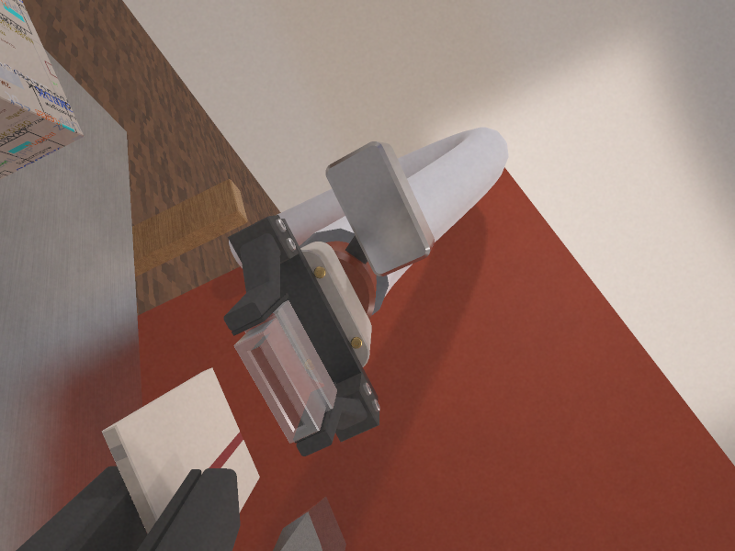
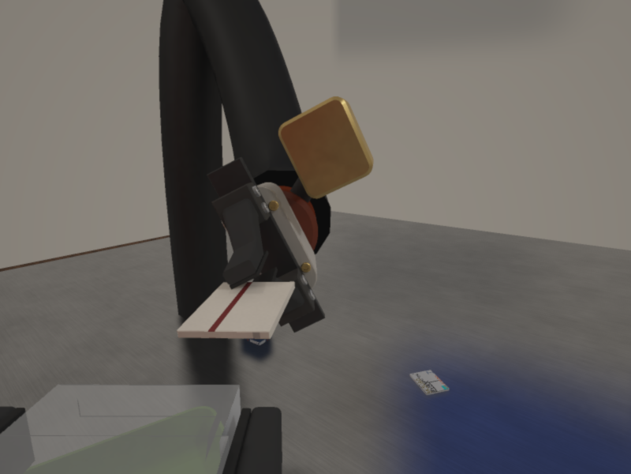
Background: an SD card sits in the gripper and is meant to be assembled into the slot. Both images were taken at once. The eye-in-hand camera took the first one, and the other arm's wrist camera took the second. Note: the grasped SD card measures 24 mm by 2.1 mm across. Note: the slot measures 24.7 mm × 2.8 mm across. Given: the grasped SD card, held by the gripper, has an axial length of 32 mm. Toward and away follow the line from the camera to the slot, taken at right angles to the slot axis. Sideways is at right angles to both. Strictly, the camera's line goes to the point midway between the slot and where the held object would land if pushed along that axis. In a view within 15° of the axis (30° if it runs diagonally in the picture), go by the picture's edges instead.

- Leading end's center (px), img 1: [231, 424]
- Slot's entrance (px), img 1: [277, 389]
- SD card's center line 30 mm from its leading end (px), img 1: [154, 506]
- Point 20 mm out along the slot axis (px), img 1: [255, 427]
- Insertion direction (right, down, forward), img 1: [0.02, -0.19, 0.98]
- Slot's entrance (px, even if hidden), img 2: [152, 406]
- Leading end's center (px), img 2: [222, 334]
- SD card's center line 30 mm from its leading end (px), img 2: [257, 287]
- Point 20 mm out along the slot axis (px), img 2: [190, 350]
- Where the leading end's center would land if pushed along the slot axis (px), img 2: [183, 406]
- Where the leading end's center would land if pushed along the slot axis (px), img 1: [267, 371]
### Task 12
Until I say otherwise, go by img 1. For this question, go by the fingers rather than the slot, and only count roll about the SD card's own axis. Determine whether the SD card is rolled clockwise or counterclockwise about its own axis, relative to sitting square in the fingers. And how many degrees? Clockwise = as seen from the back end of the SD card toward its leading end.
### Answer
Counterclockwise, 23°
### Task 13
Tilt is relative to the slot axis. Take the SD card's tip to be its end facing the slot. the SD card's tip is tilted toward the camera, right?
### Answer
no
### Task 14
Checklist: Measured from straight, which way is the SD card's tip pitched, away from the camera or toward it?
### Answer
The tip is pitched 7° away from the camera.
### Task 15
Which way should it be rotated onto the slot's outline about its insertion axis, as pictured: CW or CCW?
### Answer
CCW
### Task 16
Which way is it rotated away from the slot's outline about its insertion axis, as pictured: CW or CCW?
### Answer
CW
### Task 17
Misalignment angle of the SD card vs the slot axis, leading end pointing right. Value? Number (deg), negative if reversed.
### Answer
4
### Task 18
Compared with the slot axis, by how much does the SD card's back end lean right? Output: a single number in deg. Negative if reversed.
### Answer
-4
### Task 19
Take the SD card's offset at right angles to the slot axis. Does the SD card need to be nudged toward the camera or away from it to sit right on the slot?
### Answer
Away from it
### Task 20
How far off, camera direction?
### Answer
3.0 mm too close to the camera.
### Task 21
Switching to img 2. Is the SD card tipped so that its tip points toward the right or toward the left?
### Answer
Its tip points toward the left.
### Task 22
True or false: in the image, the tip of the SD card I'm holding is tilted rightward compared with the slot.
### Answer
False
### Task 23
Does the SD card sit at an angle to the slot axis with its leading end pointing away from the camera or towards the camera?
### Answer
Away
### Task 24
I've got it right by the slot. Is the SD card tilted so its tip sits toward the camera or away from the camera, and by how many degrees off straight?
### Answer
Tip away from the camera, 7°
